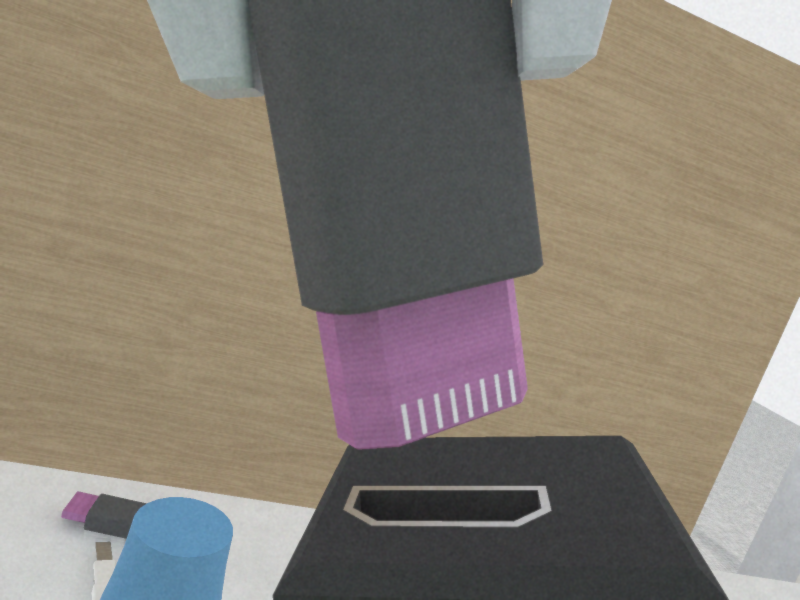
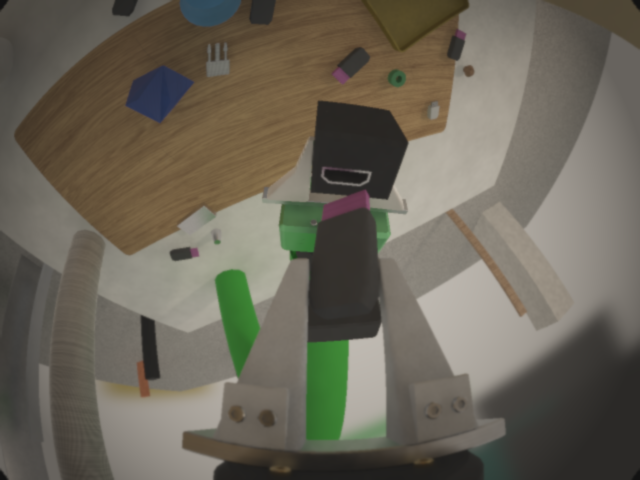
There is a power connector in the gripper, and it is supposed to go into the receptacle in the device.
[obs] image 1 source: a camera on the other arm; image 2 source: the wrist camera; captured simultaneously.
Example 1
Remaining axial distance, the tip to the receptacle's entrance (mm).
12.8 mm
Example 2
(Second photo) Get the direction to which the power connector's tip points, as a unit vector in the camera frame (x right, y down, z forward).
[0.10, -0.76, 0.64]
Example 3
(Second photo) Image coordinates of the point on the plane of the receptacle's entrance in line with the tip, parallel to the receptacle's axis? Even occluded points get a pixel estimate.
(345, 185)
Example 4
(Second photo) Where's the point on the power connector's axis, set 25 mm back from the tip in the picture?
(345, 243)
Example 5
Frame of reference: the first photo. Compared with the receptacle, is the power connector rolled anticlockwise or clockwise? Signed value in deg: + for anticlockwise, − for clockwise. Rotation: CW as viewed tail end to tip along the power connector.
36.4
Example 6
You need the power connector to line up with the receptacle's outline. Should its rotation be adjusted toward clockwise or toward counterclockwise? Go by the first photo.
It should be adjusted toward clockwise.
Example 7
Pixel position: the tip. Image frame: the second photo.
(347, 202)
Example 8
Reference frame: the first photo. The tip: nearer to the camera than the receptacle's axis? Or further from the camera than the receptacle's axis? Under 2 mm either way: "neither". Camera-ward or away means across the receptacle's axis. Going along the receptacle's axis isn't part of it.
Nearer
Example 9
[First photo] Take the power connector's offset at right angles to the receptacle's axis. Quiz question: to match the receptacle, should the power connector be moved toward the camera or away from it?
Away from it
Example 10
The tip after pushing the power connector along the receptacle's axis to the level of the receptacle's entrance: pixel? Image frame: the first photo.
(450, 528)
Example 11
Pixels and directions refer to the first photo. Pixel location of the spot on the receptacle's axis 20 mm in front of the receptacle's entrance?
(437, 339)
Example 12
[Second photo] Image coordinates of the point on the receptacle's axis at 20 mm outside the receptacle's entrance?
(348, 204)
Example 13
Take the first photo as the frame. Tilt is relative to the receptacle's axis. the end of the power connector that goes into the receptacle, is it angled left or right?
right
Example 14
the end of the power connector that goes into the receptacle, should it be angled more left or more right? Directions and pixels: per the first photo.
left
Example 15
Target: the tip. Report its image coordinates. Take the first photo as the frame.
(444, 416)
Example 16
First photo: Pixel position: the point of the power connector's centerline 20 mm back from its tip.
(416, 229)
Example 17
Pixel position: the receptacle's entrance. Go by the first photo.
(445, 505)
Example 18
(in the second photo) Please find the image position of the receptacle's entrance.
(345, 176)
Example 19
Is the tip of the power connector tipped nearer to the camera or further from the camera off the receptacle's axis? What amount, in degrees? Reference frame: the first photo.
1.3 degrees nearer
